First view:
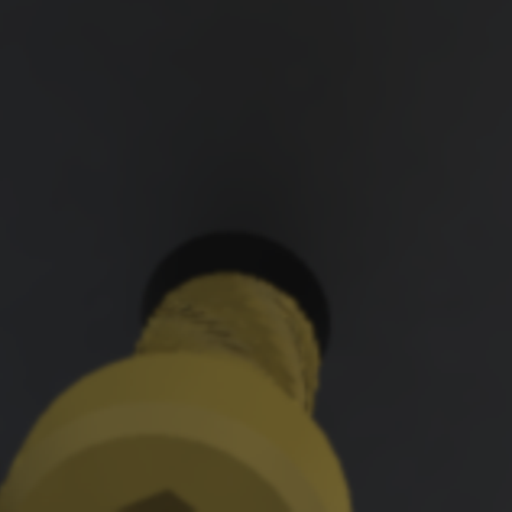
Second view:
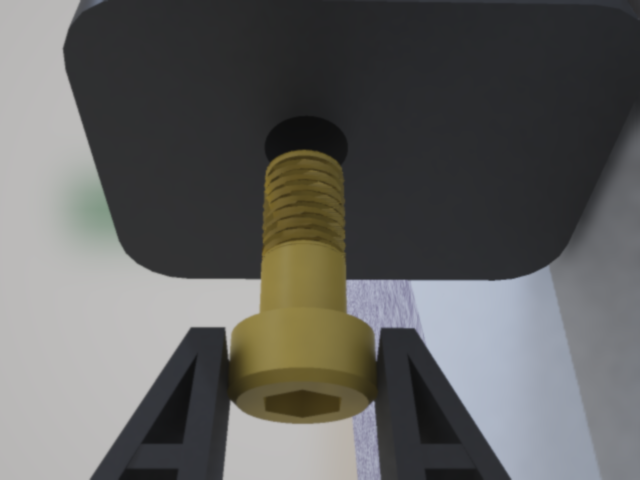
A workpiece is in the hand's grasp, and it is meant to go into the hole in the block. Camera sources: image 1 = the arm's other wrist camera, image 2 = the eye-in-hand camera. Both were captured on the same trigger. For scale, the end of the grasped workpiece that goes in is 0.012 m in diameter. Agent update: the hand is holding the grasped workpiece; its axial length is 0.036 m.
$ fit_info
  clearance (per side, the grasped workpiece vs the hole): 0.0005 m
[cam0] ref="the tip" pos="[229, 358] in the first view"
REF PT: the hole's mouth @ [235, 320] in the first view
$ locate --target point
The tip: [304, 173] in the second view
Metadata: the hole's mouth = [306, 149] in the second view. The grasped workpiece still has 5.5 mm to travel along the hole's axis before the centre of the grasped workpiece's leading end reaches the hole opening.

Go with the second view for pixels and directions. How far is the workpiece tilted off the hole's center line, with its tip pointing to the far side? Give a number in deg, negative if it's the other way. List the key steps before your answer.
If it were straight, the workpiece would be seen about 43° from end-on
It's seen about 52° from end-on
Its back end leans 52 - 43 = 9° to the far side, so its tip points to the near side
Answer: -9
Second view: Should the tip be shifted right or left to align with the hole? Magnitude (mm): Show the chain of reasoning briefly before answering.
Tip at [304, 173], hole at [306, 149]
Gap along the axis ≈ 5.5 mm
Pushed straight in, it lands at [304, 149]
Its miss has a component of 1.7 px left
Scale that way ≈ 6.4 px/mm
Offset = 1.7 / 6.4 = 0.3 mm
Answer: Right, 0.3 mm
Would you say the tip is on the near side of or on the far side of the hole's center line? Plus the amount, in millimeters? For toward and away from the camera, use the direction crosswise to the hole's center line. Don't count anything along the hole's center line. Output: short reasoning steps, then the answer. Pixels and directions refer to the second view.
The second view: tip at [304, 173], hole at [306, 149]
The first view: tip at [229, 358], hole at [235, 320]
Let g be the gap along the axis, d the offset away from the second view's camera, and s the offset to the right in the second view
s ≈ -0.3 mm
In the second view it looks 3.6 mm out along the axis: 0.66 g + 0.75 d = 3.6
In the first view it looks 2.4 mm out along the axis: 0.46 g - 0.88 d + 0.12 s = 2.4
Solving: g = 5.4 mm, d = 0.1 mm
Answer: Far side, 0.1 mm
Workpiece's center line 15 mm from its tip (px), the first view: [204, 442]
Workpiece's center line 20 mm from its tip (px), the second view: [303, 291]
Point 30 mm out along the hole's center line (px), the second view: [305, 306]
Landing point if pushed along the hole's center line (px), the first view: [239, 320]
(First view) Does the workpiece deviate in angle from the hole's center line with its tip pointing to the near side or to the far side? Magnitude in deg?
Far side, 9 degrees
